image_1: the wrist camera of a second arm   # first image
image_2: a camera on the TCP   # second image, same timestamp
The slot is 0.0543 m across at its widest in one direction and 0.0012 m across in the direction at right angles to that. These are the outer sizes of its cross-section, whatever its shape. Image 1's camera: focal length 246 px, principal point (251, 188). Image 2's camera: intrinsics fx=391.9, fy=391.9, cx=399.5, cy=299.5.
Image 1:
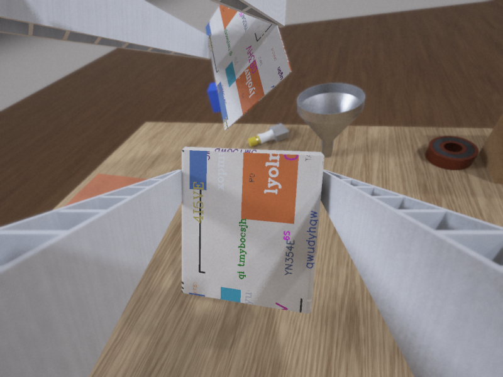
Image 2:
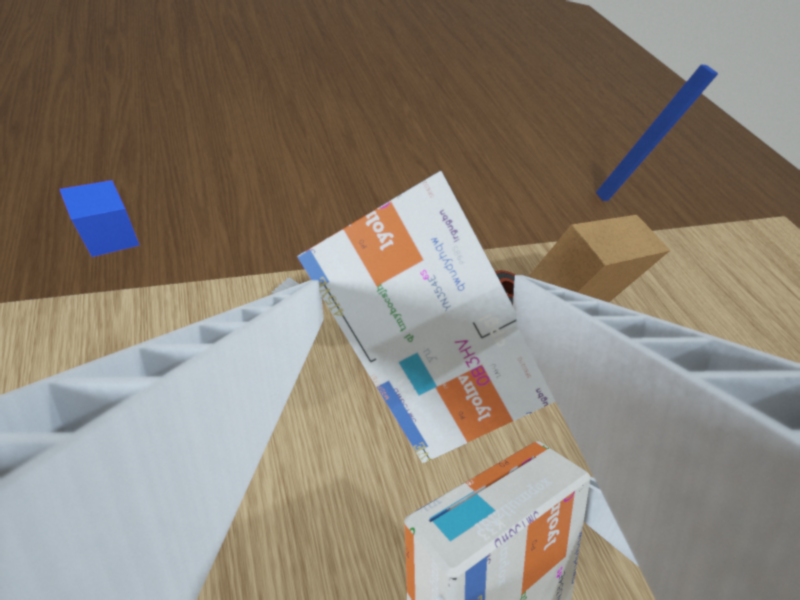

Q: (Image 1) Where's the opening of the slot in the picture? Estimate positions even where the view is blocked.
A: (251, 149)
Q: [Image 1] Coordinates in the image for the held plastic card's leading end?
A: (253, 105)
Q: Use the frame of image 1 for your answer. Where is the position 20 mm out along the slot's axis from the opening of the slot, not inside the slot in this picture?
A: (253, 112)
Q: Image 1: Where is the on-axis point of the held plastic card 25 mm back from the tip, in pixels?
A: (245, 68)
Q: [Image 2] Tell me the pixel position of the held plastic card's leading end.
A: (490, 431)
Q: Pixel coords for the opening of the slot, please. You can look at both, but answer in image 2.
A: (487, 485)
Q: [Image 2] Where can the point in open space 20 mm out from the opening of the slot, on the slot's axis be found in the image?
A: (489, 440)
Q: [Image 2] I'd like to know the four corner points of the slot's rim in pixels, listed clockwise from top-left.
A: (430, 518), (532, 456), (534, 458), (432, 521)
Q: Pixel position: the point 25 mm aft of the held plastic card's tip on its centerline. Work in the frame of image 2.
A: (456, 372)
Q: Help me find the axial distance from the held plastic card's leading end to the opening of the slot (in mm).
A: 23.8
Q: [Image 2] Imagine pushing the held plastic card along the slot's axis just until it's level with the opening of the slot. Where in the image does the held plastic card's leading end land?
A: (487, 485)
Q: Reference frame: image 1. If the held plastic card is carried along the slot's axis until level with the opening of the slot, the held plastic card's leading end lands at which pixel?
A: (251, 149)
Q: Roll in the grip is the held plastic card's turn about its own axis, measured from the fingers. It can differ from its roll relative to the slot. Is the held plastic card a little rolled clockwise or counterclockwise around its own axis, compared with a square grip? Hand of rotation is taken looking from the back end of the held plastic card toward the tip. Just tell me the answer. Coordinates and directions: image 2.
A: Clockwise
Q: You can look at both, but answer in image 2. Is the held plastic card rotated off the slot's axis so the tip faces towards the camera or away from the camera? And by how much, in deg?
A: 1.3° towards
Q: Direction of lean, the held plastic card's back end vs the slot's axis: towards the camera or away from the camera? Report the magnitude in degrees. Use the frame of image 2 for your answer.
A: 1.3° away
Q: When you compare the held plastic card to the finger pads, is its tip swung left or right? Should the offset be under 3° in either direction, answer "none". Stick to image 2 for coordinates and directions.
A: Right
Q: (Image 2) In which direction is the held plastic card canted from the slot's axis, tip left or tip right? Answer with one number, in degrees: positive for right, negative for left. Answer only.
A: 29.2
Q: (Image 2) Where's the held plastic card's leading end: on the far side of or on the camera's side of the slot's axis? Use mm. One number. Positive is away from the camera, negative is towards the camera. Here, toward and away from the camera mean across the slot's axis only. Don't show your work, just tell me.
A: 0.0
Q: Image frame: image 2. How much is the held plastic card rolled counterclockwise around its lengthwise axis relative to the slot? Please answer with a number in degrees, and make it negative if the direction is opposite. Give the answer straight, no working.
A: -35.4
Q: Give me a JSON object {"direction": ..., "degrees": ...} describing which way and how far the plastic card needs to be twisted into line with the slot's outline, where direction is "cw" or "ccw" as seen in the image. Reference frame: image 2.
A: {"direction": "ccw", "degrees": 35.4}
